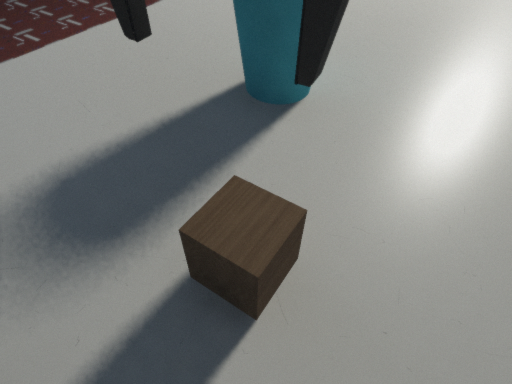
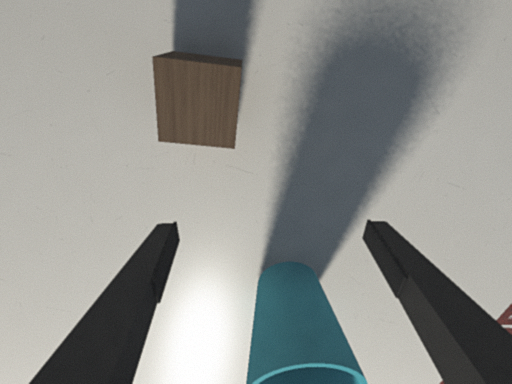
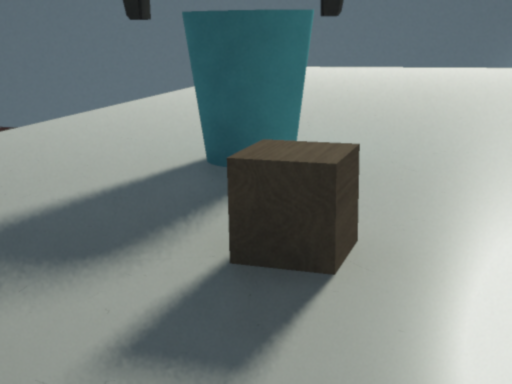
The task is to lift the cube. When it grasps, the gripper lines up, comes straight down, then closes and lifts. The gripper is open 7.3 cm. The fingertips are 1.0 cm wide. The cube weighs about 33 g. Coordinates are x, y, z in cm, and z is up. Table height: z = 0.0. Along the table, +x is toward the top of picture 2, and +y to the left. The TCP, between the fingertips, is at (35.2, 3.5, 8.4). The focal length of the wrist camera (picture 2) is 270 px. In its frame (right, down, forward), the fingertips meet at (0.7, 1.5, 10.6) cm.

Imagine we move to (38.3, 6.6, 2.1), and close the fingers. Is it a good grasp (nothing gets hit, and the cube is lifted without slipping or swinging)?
Yes.
